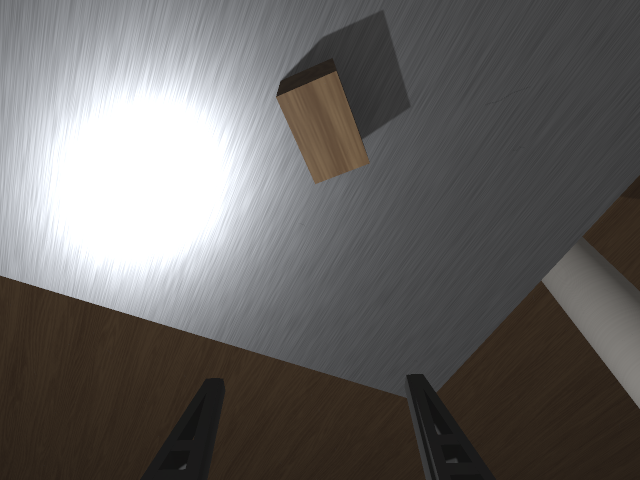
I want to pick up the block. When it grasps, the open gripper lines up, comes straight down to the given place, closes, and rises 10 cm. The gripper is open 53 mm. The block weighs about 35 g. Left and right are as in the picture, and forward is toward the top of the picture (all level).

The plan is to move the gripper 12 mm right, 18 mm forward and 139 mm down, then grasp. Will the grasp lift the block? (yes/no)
yes

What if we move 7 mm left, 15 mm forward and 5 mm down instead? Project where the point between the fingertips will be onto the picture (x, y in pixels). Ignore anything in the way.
(289, 334)

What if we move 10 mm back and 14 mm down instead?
(314, 368)

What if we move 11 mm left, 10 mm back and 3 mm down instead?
(278, 395)

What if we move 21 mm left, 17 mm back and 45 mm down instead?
(263, 318)
